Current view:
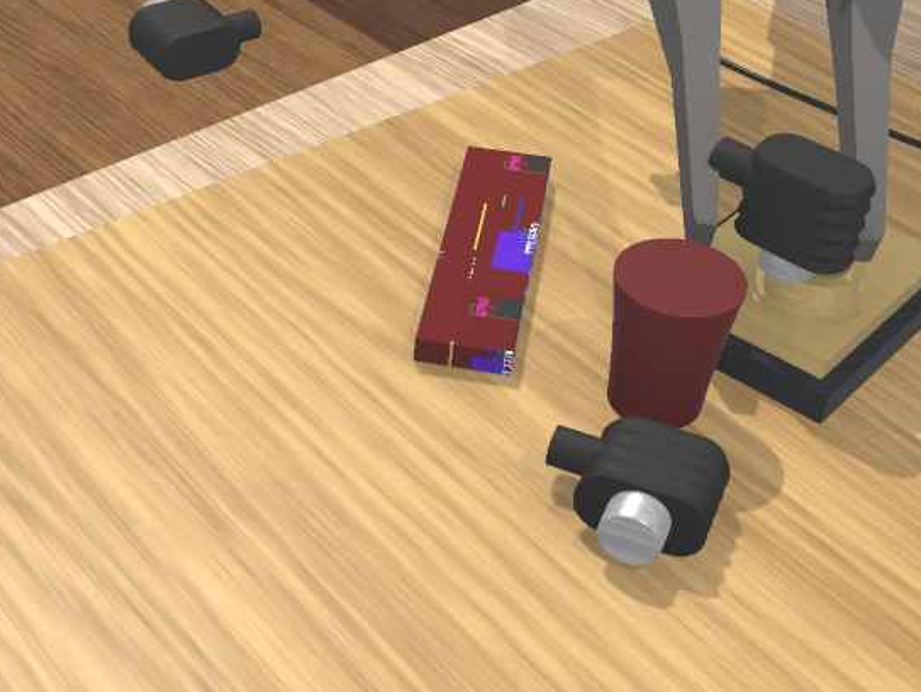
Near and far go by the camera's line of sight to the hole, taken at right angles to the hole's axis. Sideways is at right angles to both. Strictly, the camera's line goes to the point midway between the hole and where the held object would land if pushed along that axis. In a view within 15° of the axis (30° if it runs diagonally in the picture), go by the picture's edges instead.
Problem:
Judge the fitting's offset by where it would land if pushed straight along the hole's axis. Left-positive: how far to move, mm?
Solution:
-7.0 mm
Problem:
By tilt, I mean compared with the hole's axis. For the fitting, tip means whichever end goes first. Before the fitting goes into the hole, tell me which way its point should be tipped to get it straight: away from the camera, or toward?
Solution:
Toward
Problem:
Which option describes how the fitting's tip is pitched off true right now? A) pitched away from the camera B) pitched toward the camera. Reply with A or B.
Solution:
A
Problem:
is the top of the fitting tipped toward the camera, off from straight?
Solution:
yes
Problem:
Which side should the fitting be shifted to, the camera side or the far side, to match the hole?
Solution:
The far side, 6.8 mm.
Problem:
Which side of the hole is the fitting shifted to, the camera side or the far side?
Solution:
The camera side, 6.8 mm.
